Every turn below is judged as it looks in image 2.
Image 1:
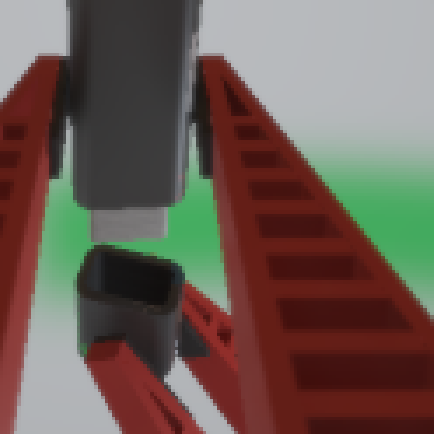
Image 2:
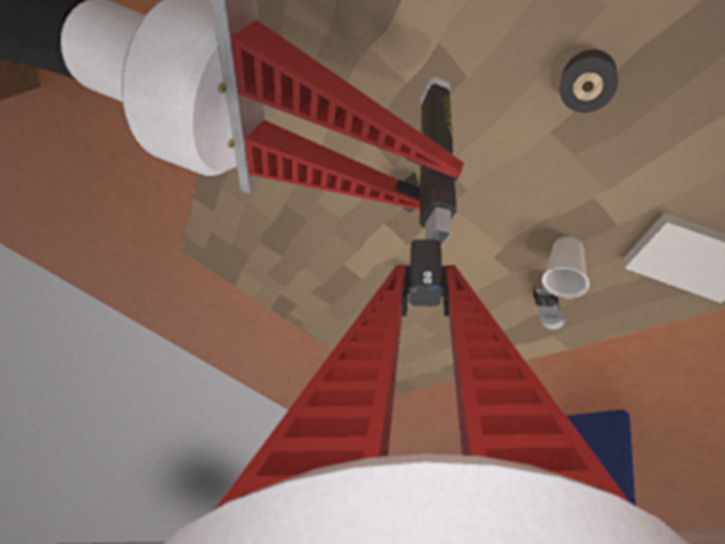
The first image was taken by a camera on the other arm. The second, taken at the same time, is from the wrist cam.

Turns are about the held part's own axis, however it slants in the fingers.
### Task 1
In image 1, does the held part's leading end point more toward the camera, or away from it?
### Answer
toward
